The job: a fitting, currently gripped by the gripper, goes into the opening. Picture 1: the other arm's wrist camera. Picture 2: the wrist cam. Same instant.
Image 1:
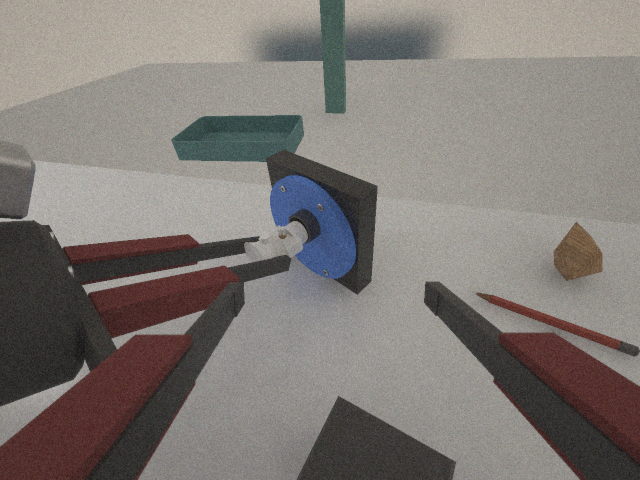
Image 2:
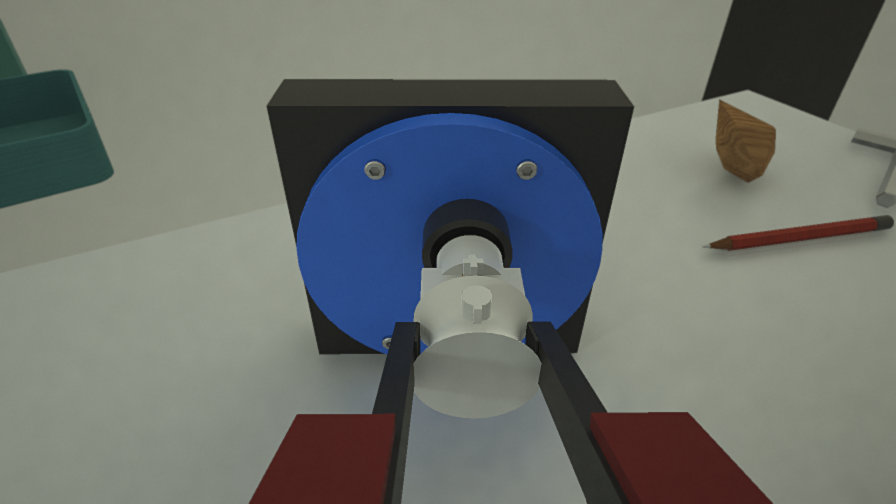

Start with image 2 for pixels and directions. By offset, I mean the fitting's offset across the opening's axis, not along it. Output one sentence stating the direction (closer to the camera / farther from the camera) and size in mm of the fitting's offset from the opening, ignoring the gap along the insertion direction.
The fitting is 1 mm farther from the camera.

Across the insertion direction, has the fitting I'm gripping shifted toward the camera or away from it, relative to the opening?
It has shifted away from the camera.
